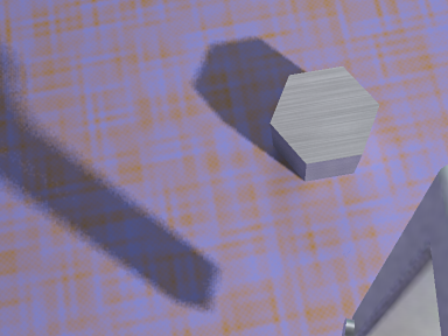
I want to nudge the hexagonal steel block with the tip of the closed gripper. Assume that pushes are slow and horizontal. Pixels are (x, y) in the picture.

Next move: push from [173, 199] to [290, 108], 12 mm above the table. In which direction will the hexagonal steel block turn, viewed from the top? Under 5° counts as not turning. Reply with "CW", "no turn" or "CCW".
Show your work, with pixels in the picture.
In the picture, it goes mostly right.
The center of mass is at [323, 126].
The push's line passes above the center of mass.
Pushing right, above the center of mass, turns it clockwise.
Answer: CW
